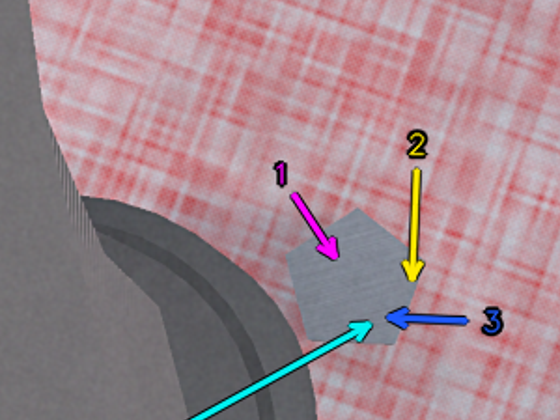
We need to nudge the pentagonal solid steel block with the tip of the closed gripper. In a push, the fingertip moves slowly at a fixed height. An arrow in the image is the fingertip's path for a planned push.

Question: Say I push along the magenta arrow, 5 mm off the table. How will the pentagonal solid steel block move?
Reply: It slides along with almost no turn.
